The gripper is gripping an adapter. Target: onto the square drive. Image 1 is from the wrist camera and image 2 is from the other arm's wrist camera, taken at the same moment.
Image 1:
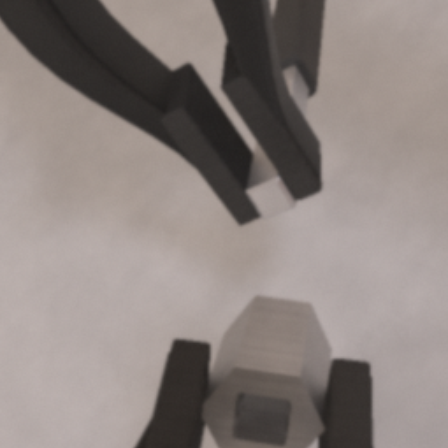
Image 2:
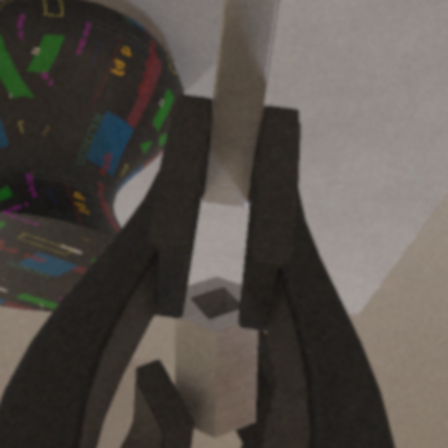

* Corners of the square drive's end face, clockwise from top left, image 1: (248,194), (277,182), (292,207), (264,219)
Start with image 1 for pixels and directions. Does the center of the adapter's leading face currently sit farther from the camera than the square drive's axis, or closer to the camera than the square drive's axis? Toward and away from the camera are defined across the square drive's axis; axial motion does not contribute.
Farther
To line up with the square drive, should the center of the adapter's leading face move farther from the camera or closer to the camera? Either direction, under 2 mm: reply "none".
Closer
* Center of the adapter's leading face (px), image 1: (277,340)
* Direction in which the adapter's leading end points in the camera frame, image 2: [0.00, -0.94, -0.34]
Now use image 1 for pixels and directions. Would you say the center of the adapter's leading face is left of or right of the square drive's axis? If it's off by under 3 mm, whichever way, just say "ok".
Right
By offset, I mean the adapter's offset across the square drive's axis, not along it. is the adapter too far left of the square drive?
no
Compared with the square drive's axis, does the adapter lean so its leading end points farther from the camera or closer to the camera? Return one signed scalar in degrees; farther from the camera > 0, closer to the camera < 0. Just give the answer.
14
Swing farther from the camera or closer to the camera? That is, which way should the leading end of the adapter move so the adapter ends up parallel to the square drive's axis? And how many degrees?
Closer, 14°
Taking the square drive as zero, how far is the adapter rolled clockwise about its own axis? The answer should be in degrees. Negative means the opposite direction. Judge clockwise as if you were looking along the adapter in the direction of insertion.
34
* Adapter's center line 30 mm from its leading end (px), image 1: (262,417)
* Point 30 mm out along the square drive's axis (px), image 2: (213,292)
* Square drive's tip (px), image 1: (270,200)
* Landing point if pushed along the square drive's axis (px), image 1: (290,225)
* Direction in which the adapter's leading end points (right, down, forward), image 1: [0.13, -0.45, 0.89]
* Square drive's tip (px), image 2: (226,192)
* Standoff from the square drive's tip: 43.3 mm
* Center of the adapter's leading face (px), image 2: (216,302)
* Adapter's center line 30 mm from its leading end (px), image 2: (215,401)
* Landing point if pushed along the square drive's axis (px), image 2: (234,166)
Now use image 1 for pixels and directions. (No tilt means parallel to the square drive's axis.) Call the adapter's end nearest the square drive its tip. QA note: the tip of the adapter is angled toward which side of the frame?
Right
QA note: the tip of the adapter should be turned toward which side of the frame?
Left
